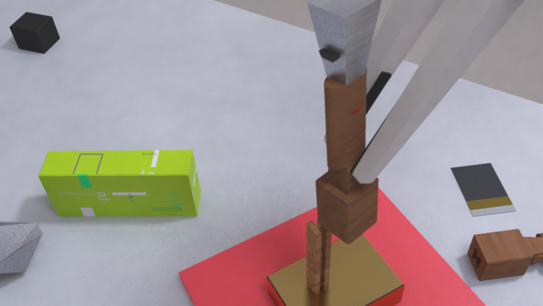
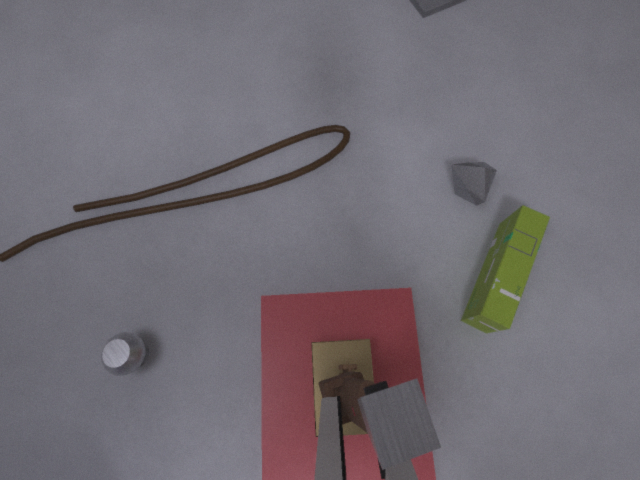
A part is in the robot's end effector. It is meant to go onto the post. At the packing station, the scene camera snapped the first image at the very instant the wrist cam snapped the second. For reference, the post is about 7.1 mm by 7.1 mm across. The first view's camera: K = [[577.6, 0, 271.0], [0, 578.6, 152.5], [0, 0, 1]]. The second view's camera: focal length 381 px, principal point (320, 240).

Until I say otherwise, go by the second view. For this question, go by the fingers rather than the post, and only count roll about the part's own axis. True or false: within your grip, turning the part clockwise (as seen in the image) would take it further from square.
False

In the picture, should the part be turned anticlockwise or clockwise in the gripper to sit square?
clockwise

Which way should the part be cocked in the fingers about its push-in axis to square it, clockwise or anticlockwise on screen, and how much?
clockwise, 13°

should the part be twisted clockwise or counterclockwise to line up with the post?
clockwise

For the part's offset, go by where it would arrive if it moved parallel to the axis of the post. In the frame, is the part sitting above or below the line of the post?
Below

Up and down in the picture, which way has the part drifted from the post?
Down

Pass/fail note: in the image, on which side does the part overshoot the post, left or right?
Left

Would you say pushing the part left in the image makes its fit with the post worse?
Yes

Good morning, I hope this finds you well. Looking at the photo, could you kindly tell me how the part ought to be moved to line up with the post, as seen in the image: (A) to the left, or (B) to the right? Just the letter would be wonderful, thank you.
B

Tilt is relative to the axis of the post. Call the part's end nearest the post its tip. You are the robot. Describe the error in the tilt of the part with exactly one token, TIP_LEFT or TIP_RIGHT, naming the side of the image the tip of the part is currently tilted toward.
TIP_LEFT
